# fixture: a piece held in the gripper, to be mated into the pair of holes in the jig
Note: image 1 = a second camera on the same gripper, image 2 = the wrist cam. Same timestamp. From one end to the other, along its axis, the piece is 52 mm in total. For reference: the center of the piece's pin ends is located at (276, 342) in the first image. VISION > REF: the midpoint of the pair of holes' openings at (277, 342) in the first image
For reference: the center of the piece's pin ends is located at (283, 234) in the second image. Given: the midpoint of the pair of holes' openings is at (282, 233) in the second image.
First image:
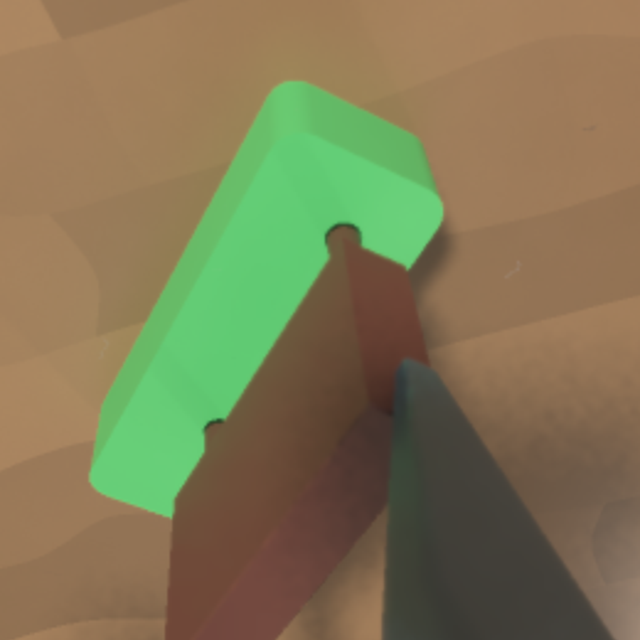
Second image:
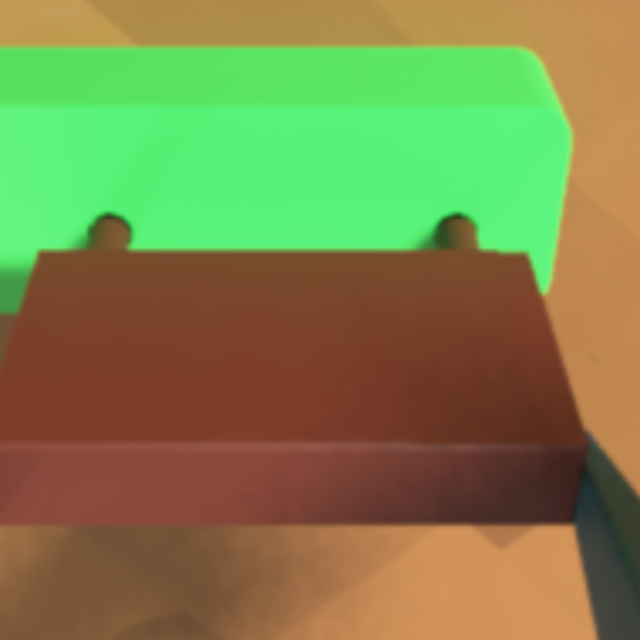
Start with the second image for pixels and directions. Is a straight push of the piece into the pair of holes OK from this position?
Yes. It's lined up and straight, so push it straight in.
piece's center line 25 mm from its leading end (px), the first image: (281, 437)
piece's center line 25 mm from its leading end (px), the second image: (283, 337)
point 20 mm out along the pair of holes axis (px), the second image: (282, 312)
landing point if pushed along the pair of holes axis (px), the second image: (283, 232)
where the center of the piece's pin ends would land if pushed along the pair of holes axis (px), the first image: (276, 341)
